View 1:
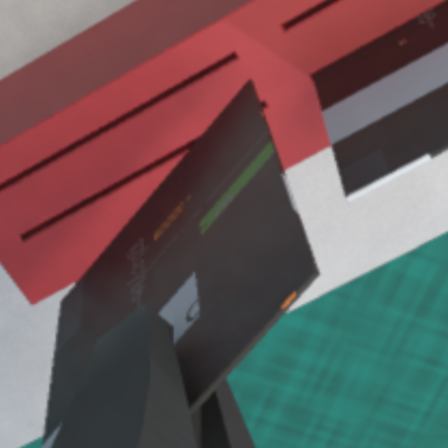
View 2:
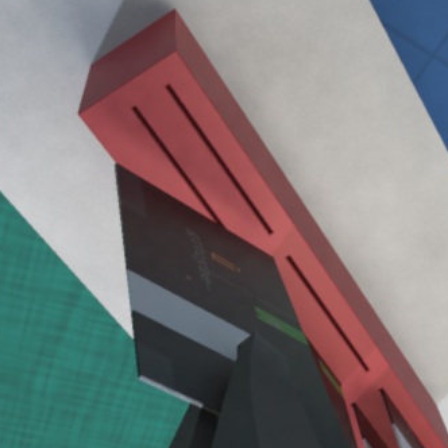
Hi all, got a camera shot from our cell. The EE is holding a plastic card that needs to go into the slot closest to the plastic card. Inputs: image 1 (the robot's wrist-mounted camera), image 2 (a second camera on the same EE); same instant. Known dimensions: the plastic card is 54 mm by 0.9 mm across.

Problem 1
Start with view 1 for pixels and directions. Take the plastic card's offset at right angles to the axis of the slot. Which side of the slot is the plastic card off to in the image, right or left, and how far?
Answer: Right, 3 mm

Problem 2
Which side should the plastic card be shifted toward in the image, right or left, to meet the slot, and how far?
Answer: Left, 3 mm

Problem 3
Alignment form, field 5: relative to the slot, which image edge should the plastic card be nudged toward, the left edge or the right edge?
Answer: Left edge

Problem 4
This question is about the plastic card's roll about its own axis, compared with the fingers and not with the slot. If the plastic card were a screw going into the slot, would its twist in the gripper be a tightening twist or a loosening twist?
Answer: It would be a loosening twist of 7 degrees.

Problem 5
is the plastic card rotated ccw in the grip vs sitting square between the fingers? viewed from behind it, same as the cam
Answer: yes

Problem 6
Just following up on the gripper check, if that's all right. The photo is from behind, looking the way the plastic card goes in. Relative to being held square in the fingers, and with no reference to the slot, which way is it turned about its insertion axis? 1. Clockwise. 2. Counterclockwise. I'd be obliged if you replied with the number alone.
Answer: 2

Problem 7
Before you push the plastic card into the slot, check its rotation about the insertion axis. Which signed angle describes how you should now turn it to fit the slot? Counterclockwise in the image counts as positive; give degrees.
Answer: -20°

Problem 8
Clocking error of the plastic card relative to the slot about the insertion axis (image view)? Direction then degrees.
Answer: CCW 20 deg

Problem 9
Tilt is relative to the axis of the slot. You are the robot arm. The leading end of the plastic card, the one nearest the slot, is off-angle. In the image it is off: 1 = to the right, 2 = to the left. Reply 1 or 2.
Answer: 2

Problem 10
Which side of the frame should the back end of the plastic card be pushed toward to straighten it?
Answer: Left

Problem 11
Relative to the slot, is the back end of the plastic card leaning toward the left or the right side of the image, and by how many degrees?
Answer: Toward the right side, 2 degrees

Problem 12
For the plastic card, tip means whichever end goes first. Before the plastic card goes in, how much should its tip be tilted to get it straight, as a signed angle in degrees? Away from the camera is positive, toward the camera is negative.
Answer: -6°

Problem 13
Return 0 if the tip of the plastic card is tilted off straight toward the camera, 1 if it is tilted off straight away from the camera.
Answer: 1

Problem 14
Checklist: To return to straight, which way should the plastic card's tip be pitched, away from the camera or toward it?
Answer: The tip should be pitched 6° toward the camera.

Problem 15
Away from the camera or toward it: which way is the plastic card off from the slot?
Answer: toward
